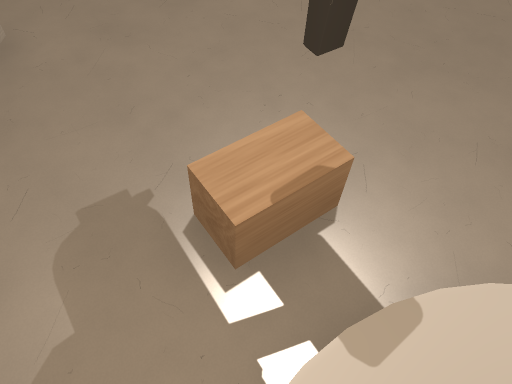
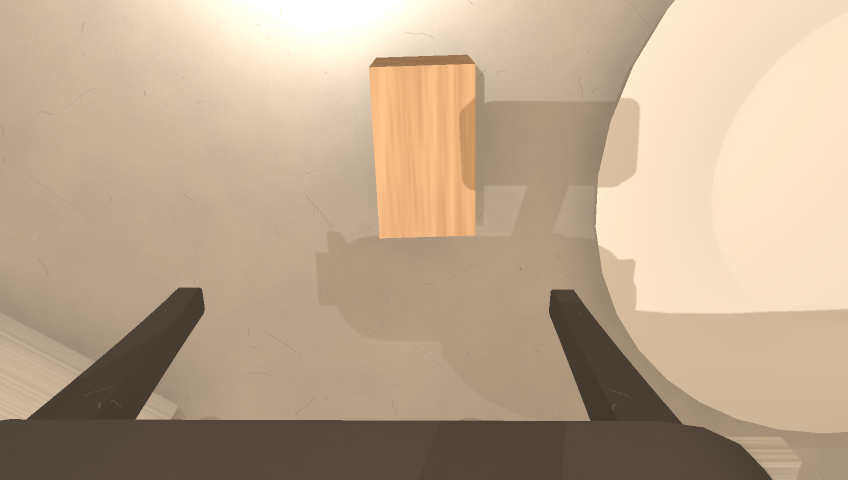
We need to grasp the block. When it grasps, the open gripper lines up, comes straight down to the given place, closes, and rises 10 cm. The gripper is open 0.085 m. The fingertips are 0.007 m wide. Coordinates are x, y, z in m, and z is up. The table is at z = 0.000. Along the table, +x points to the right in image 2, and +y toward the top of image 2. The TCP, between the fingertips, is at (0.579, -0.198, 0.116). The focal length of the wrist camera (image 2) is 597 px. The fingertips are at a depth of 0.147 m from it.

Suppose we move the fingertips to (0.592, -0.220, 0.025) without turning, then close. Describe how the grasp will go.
The fingers miss it, and close on air.
